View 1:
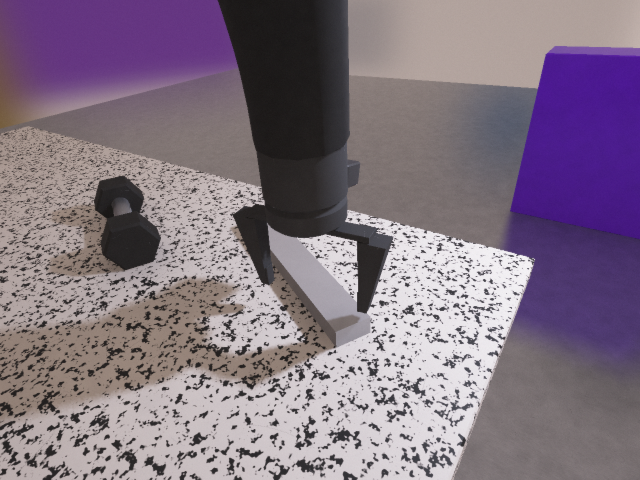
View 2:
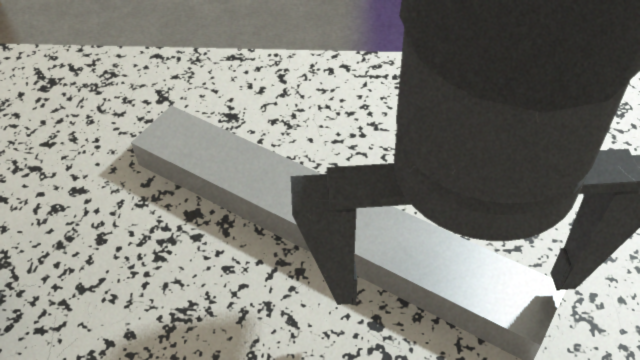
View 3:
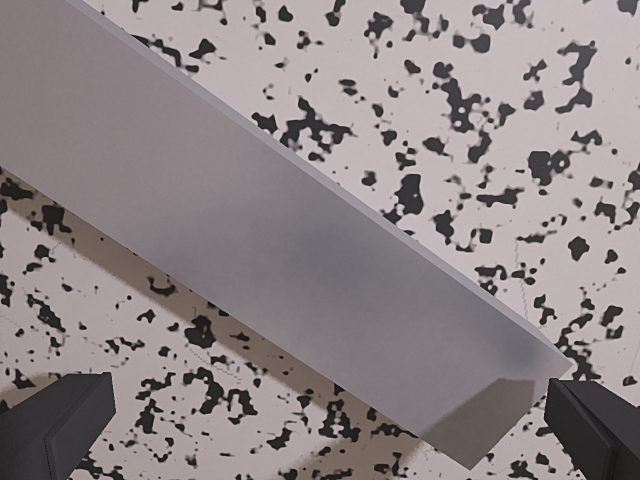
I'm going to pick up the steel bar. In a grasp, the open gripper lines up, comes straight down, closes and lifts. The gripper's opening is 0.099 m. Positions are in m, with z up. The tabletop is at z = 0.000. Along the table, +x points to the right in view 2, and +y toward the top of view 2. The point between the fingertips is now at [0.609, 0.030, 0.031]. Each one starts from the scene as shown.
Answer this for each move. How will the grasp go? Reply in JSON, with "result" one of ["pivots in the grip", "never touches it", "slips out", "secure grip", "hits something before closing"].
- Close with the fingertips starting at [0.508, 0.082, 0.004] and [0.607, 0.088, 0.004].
{"result": "slips out"}
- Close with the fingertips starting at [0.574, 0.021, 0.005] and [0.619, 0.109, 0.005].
{"result": "pivots in the grip"}
